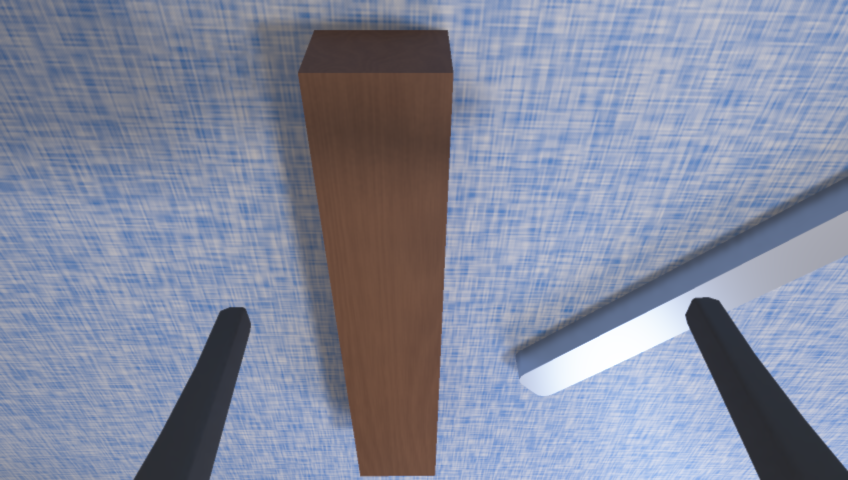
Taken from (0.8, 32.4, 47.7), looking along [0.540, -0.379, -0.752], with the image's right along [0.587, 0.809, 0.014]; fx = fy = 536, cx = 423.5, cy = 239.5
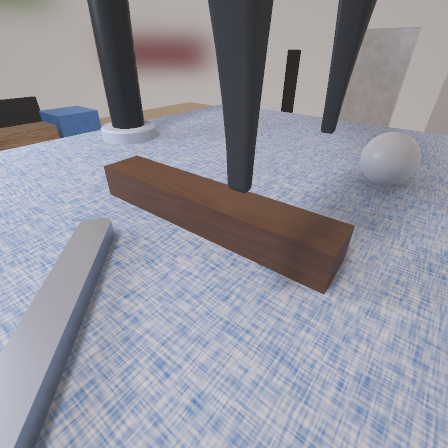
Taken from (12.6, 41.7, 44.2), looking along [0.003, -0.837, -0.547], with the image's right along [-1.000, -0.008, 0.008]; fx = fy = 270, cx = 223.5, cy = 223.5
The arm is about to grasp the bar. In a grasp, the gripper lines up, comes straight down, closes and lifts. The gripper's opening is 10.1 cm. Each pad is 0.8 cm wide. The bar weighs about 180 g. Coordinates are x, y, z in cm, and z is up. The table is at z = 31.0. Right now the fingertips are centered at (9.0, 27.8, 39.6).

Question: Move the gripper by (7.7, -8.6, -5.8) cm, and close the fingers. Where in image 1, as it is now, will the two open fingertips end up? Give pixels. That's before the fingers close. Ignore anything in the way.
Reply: (278, 383) and (503, 378)

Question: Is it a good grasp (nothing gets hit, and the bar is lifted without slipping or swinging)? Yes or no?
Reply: Yes

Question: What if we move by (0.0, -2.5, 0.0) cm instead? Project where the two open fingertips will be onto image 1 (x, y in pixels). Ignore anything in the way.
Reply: (180, 356) and (588, 347)

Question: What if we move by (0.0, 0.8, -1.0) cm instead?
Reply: (282, 269) and (705, 261)
